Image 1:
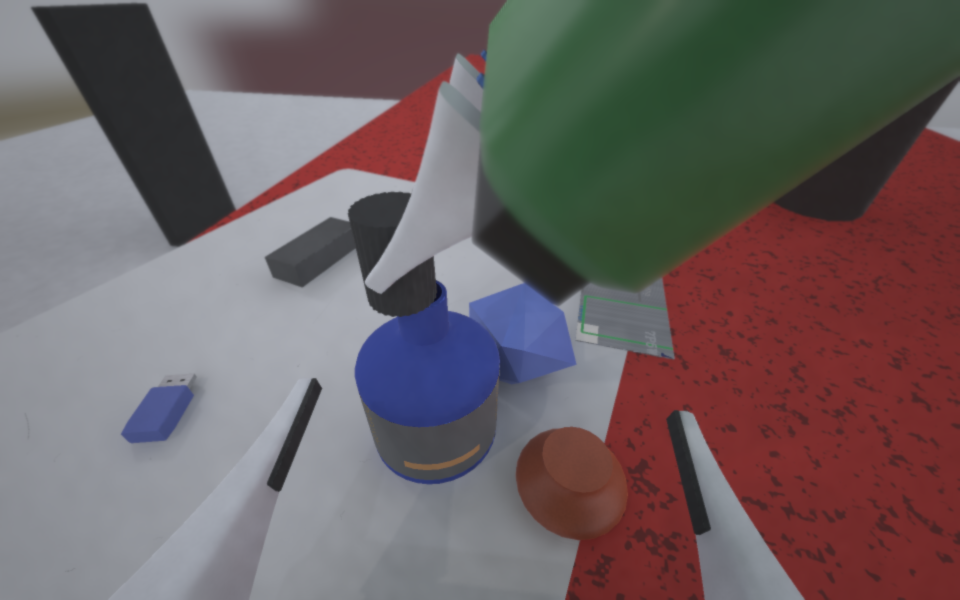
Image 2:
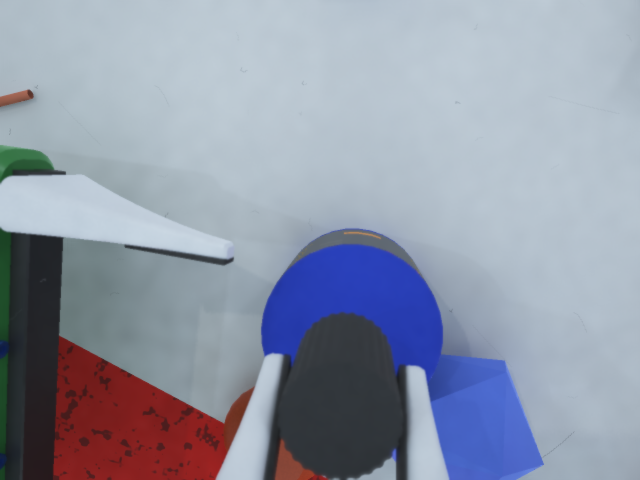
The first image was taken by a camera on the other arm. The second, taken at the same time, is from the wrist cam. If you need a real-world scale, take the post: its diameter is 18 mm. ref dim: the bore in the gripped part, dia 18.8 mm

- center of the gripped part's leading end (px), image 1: x=402, y=294
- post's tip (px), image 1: x=420, y=292
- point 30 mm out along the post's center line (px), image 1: x=410, y=211
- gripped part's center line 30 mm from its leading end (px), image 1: x=389, y=213
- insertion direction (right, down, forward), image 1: [0.00, 0.77, 0.63]
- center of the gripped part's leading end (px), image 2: x=344, y=357
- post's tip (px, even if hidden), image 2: x=349, y=380
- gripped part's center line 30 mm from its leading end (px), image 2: x=340, y=417
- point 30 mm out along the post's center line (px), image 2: x=345, y=446
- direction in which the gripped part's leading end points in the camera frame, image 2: [0.06, -0.13, 0.99]
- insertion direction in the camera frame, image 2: [0.06, -0.13, 0.99]
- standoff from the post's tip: 0.1 mm
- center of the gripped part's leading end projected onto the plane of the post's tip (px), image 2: x=344, y=357
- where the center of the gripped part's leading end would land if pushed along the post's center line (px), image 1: x=402, y=294

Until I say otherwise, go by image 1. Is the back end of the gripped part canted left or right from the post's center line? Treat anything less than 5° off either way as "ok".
ok

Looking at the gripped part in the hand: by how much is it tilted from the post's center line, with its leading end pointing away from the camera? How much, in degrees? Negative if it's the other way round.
0.0

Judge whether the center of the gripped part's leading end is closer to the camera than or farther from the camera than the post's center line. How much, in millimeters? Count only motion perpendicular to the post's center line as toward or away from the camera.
0.0 mm

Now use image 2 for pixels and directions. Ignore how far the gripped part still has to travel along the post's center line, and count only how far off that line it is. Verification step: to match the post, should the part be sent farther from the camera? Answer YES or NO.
YES

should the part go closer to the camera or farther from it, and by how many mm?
farther from the camera, 5.8 mm
